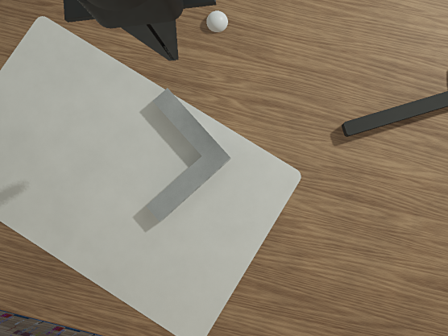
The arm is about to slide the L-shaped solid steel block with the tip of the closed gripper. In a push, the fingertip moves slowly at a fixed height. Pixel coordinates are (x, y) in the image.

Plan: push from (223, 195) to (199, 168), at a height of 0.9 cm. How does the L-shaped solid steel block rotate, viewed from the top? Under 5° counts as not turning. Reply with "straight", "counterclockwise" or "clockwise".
straight
